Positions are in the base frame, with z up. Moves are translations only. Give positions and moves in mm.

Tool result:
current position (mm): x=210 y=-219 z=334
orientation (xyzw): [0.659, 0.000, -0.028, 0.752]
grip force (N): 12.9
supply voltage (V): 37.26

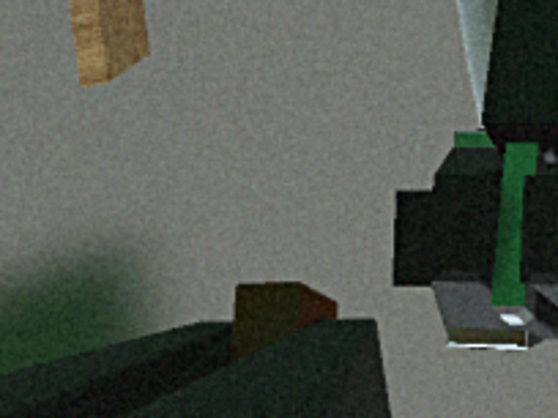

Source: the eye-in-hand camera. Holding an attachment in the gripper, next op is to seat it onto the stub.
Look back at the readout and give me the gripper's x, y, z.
x=210 y=-219 z=334

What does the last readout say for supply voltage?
37.26 V

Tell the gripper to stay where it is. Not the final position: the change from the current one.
x=0 y=0 z=0
